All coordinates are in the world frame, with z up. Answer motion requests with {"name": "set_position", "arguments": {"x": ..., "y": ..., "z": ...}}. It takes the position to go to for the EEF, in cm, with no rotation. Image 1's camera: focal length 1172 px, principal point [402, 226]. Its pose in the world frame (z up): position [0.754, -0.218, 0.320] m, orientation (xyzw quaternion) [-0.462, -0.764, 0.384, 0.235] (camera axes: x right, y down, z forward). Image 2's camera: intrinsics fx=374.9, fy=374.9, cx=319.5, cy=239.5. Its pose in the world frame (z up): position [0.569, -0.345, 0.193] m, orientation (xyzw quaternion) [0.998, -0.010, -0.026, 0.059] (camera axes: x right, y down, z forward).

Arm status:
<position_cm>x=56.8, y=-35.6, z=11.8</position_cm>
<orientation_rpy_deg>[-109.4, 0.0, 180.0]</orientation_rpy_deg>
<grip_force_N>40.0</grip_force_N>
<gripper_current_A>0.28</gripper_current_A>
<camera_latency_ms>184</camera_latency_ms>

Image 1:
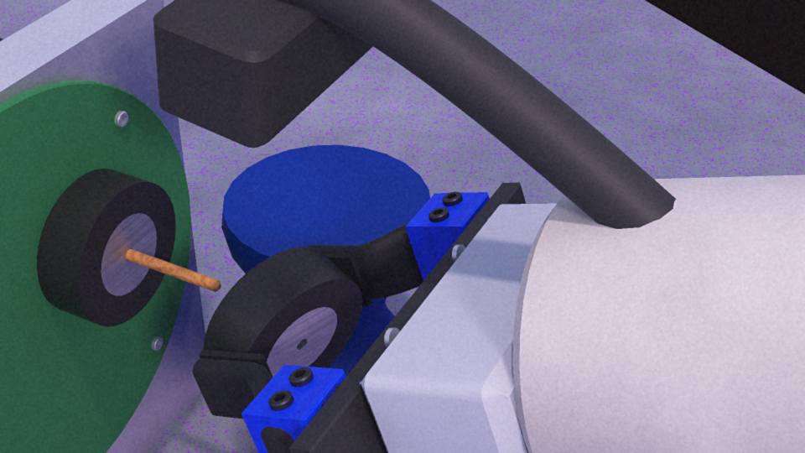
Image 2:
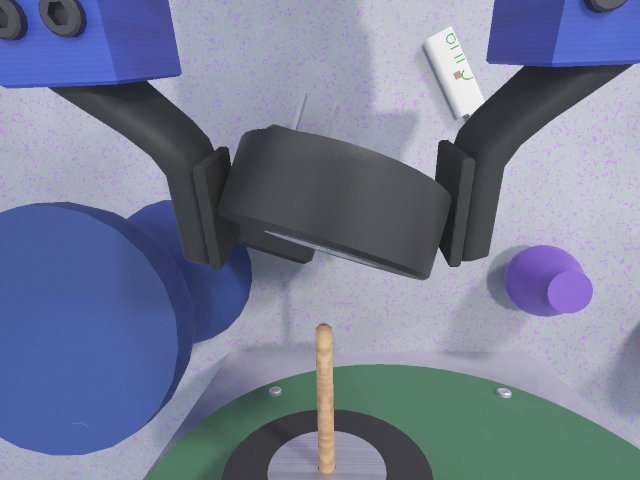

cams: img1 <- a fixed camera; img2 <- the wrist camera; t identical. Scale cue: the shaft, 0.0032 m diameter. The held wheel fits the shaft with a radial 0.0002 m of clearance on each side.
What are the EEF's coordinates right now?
x=56.8, y=-35.6, z=11.8
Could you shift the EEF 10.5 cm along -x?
{"name": "set_position", "arguments": {"x": 46.3, "y": -35.6, "z": 11.8}}
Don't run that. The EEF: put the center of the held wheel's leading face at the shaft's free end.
{"name": "set_position", "arguments": {"x": 56.8, "y": -37.0, "z": 12.0}}
